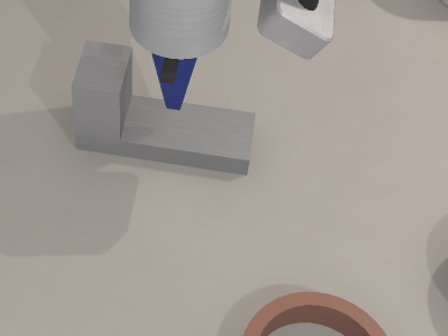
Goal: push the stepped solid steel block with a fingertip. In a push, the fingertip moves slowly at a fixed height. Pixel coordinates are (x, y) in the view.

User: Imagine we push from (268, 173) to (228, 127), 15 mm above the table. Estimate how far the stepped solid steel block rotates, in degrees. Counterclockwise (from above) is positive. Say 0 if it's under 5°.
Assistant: 13
